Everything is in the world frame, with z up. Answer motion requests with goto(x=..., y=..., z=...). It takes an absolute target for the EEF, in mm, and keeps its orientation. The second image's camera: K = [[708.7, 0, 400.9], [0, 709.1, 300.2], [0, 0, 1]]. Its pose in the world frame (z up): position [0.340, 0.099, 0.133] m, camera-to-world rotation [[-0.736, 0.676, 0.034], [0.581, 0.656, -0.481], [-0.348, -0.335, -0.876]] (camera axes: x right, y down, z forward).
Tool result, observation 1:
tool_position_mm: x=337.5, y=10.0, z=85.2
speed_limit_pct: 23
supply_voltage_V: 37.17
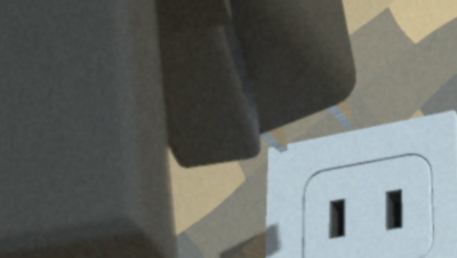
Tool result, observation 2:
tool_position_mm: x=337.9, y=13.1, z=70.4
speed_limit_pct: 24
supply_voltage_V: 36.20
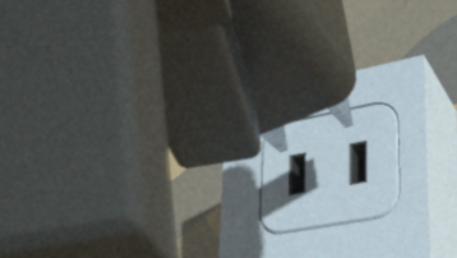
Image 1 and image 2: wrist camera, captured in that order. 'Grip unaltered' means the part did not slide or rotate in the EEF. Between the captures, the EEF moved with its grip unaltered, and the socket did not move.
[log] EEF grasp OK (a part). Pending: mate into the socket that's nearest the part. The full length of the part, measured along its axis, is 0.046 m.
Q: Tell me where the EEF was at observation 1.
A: x=337.5, y=10.0, z=85.2

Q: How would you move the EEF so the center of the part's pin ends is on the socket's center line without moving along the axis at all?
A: goto(x=342.1, y=13.3, z=70.1)

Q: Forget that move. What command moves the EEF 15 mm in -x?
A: goto(x=322.9, y=13.1, z=70.4)
